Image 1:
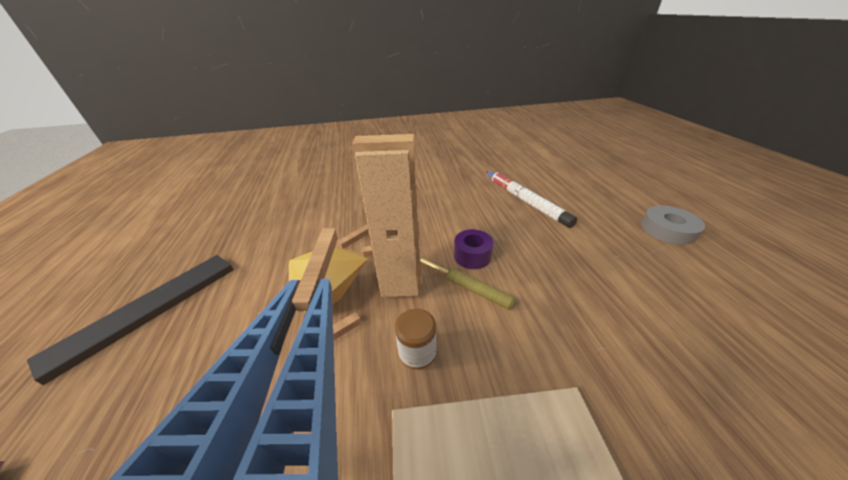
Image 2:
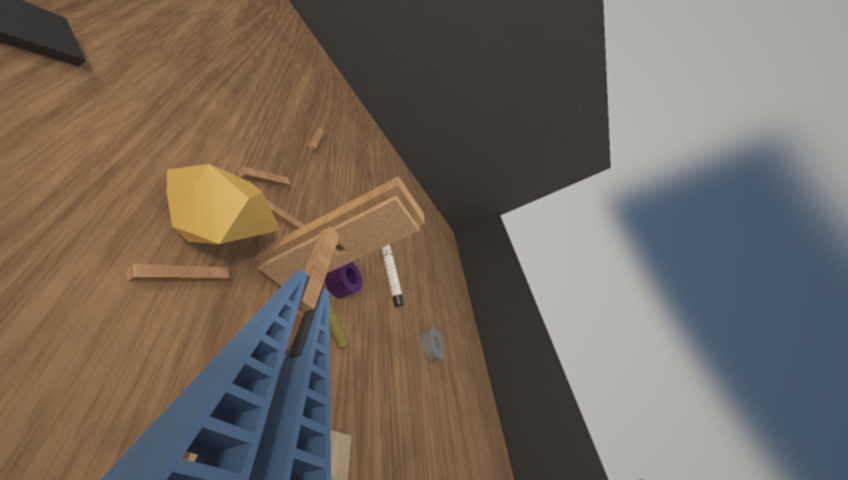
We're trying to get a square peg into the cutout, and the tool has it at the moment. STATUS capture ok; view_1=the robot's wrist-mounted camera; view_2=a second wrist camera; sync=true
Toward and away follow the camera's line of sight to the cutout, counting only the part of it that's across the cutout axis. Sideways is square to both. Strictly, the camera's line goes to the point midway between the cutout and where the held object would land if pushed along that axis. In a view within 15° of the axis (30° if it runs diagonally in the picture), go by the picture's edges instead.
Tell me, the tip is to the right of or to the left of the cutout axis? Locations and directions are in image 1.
Left

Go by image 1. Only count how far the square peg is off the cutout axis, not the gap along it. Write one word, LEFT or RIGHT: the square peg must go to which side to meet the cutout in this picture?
RIGHT

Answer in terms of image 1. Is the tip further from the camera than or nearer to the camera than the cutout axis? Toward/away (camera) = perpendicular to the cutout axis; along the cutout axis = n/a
Nearer

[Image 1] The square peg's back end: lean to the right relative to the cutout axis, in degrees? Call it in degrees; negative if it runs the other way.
-0.3

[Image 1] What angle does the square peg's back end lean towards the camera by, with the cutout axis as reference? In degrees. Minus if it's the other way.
-1.9

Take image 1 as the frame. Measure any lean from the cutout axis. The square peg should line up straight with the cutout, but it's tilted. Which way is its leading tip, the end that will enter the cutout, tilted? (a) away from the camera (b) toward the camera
b
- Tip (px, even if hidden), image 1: (330, 232)
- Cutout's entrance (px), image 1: (392, 234)
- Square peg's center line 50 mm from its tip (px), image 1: (304, 303)
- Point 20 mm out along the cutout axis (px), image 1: (390, 253)
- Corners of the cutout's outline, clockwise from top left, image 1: (386, 230), (397, 230), (398, 239), (387, 239)
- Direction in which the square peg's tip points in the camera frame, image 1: [0.00, -0.65, 0.76]
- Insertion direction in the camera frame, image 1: [-0.02, -0.63, 0.78]
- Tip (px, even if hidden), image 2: (330, 232)
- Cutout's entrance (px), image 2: (338, 249)
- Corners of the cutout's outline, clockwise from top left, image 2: (331, 248), (339, 243), (346, 250), (338, 254)
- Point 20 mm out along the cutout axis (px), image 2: (333, 269)
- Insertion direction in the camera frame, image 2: [-0.04, -0.65, 0.76]
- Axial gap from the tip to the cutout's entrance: 0.0300 m
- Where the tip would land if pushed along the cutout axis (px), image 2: (339, 203)
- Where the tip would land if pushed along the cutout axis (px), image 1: (341, 205)

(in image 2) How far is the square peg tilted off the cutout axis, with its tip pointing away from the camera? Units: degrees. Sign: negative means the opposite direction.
-0.8
